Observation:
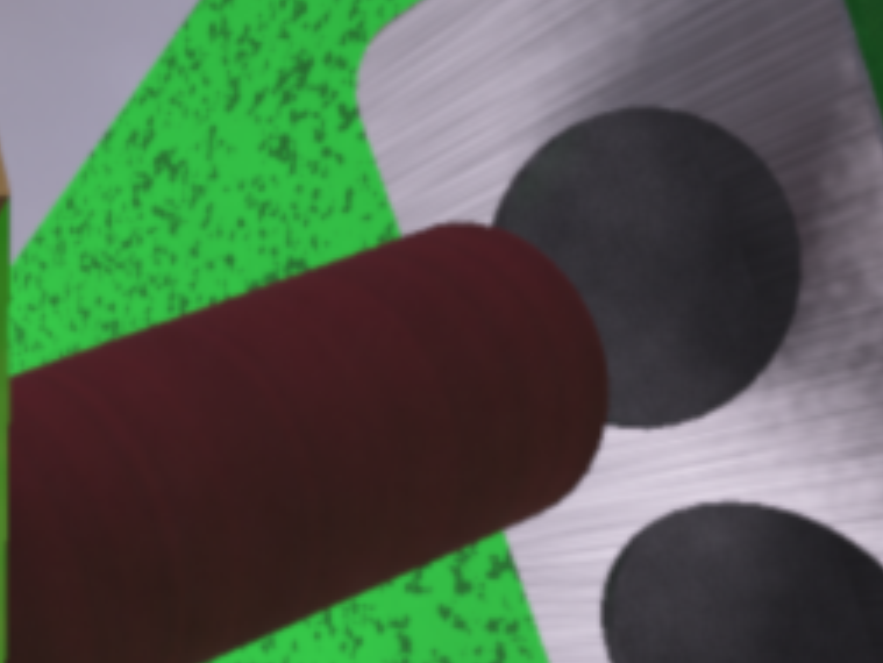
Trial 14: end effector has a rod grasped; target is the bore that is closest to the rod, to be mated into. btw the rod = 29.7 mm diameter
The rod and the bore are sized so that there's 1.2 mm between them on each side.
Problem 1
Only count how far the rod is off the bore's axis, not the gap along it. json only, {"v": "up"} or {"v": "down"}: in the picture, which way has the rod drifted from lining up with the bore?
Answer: {"v": "down"}
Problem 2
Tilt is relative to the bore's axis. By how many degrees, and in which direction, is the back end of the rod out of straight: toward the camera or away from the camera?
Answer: 3°, away from the camera
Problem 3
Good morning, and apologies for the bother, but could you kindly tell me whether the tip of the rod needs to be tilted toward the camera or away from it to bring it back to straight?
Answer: Away
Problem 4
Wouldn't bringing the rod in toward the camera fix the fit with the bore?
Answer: Yes
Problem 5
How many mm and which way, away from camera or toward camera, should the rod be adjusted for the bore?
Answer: 2 mm toward the camera.
